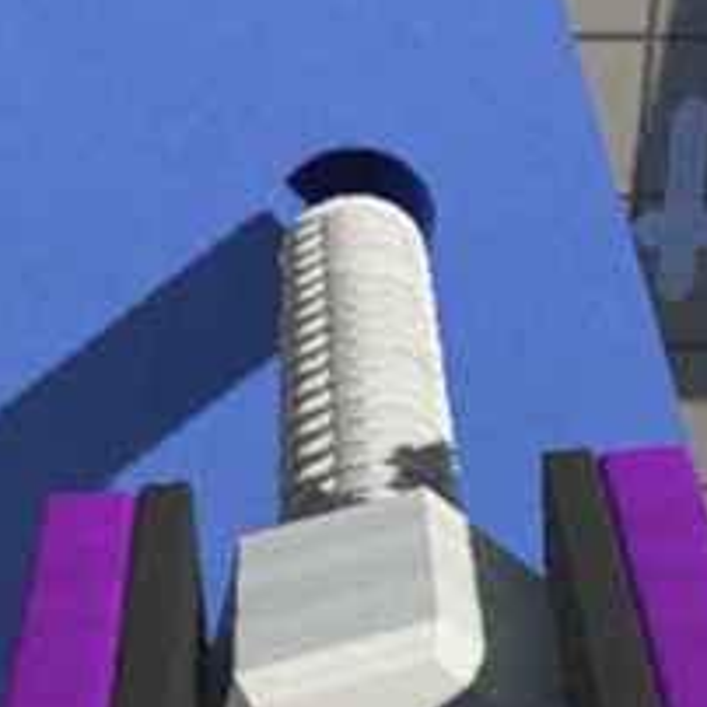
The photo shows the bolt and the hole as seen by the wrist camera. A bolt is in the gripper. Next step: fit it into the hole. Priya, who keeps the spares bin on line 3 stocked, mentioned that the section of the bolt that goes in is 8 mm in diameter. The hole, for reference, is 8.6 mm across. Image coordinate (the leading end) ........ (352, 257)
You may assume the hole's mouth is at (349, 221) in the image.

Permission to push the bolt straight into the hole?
Yes. It's lined up and straight, so guide it straight in.
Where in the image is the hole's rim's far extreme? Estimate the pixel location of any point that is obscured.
(353, 288)
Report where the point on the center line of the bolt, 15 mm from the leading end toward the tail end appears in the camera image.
(366, 466)
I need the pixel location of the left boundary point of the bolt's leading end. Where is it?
(281, 262)
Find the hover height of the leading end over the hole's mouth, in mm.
3.2
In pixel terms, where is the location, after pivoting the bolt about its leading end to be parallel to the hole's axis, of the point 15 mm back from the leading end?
(366, 466)
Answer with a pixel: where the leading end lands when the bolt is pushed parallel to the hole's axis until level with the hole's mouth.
(350, 221)
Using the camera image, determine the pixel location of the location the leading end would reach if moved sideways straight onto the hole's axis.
(351, 257)
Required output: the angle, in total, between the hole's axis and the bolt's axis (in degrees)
0.0
